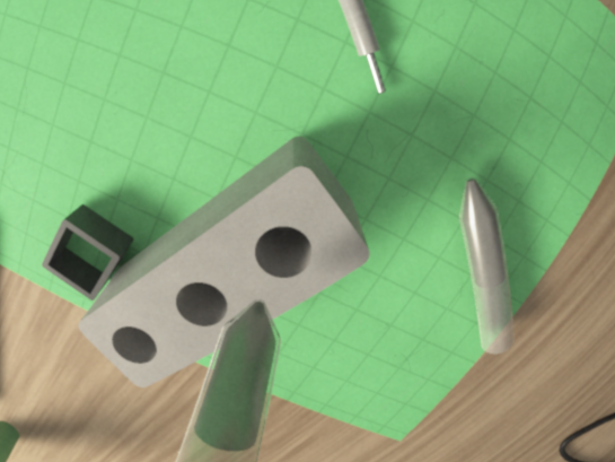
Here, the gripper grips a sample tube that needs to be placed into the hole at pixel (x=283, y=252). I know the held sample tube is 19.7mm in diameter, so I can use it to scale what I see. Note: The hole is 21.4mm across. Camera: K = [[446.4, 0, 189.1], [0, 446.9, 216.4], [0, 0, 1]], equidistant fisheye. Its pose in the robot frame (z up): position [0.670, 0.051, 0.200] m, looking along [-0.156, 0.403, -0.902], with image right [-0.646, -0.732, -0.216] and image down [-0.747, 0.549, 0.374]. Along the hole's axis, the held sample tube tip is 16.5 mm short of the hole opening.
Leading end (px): (259, 304)
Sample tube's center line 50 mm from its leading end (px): (229, 419)
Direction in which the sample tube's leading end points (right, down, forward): [0.27, -0.48, 0.84]
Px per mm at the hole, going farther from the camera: 2.4
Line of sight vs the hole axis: 27°
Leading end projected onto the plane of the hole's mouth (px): (262, 281)
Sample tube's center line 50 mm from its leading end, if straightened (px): (241, 407)
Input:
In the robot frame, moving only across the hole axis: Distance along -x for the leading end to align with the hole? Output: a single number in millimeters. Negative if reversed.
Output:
-5.1
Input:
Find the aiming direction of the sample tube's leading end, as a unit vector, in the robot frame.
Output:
[0.05, -0.12, -0.99]
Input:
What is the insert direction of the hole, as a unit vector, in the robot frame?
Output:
[0.00, 0.00, -1.00]
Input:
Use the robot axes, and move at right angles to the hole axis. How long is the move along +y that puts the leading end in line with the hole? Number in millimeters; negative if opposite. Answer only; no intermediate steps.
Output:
-13.7
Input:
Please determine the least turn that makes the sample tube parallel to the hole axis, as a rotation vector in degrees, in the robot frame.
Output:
[7, 3, 0]
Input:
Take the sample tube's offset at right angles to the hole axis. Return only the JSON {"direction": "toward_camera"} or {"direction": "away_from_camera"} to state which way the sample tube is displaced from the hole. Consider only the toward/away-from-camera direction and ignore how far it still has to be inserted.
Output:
{"direction": "away_from_camera"}
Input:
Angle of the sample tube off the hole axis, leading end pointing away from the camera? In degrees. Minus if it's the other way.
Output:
-7
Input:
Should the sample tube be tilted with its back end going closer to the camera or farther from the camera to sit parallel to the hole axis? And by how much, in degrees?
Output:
Closer, 7°
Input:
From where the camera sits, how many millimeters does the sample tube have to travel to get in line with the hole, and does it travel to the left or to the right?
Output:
6.8 mm, to the right
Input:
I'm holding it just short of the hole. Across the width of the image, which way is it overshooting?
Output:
To the left.
